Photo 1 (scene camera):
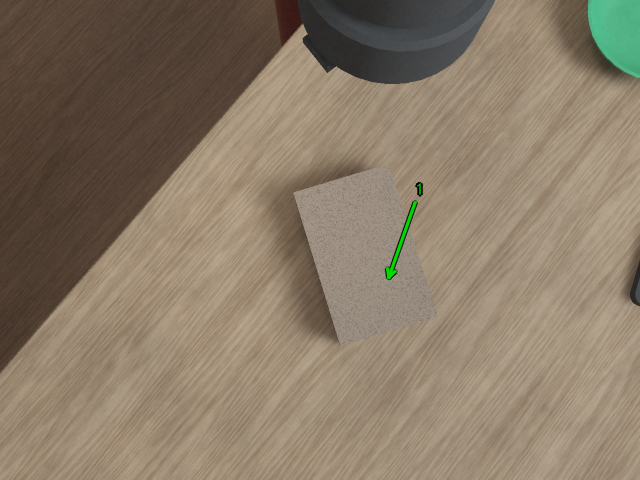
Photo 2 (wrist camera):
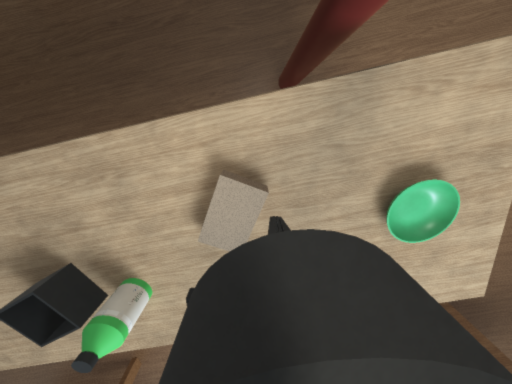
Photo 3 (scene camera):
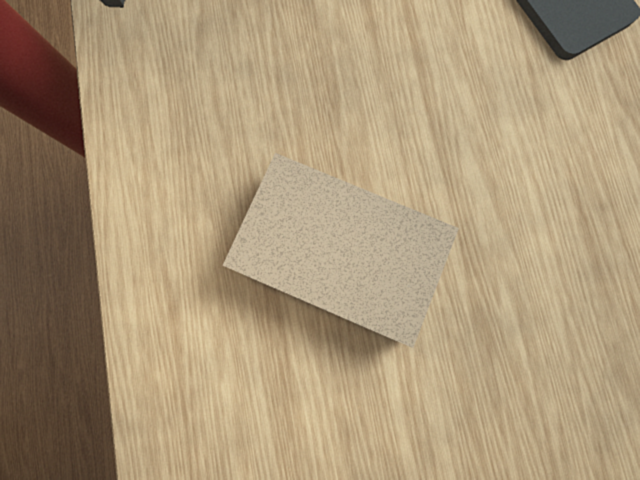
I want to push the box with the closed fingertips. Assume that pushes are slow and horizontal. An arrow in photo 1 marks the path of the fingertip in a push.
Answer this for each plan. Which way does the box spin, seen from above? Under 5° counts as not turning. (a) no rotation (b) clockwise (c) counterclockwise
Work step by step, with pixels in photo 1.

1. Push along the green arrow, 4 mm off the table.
Center of mass: [363, 255]
Path: [415, 202] to [388, 277]
Looking along the push, its line passes 28 mm left of the center of mass.
Pushing on the left turns it clockwise.
Answer: b
